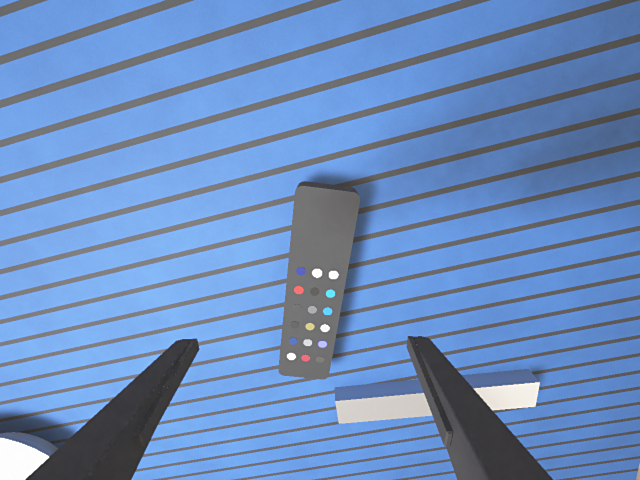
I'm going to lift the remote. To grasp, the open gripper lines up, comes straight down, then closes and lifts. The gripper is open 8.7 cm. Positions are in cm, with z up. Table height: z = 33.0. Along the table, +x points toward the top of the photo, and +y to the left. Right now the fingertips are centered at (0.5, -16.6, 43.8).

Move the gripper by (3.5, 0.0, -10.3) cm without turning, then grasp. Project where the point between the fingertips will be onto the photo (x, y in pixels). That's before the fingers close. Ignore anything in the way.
(311, 200)

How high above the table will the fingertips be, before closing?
0.5 cm

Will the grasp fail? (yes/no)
no
